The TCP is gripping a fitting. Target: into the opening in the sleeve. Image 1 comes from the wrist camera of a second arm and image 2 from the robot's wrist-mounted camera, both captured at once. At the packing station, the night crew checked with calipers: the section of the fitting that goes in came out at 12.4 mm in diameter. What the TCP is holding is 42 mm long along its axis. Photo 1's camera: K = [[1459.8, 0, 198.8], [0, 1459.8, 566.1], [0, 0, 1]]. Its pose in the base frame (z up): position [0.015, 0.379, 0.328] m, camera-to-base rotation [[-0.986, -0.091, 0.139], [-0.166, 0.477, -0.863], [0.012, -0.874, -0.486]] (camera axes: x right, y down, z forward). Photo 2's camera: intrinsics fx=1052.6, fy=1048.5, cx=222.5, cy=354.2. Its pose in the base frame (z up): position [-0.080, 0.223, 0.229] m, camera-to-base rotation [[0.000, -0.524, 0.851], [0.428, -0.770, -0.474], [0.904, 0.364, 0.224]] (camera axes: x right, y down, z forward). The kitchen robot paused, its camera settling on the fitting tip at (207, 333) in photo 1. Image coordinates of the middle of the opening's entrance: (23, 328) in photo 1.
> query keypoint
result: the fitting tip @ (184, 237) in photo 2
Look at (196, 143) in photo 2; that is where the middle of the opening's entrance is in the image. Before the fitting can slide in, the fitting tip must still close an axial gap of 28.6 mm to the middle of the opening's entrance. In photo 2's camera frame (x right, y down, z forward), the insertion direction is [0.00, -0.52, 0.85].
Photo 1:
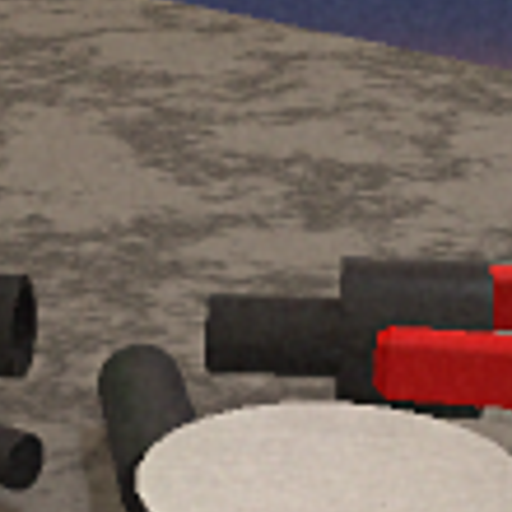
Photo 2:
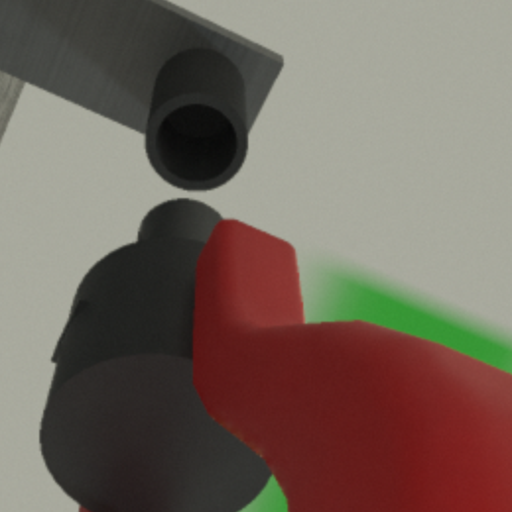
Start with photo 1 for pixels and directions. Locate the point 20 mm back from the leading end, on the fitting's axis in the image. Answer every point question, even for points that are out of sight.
(337, 336)

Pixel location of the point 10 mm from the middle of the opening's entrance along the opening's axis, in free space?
(86, 332)

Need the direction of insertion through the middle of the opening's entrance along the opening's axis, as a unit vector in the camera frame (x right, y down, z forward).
[-0.99, -0.09, 0.14]

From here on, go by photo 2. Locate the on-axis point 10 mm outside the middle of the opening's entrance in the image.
(195, 167)

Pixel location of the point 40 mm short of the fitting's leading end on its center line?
(159, 435)

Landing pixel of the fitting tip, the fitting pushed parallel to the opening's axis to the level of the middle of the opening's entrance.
(190, 159)

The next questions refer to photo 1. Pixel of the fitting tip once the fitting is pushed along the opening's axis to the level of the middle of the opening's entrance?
(28, 320)

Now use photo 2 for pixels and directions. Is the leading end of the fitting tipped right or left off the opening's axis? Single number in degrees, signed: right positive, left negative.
2

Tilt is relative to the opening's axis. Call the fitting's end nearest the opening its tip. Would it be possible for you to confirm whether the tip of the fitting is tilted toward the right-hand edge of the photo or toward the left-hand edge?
It is tilted toward the right-hand edge.

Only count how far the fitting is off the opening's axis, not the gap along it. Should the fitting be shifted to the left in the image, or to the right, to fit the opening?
It should be shifted to the right.

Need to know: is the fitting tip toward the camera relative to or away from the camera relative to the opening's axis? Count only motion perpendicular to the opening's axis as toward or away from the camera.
Away

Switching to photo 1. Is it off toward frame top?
Yes

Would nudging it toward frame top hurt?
Yes
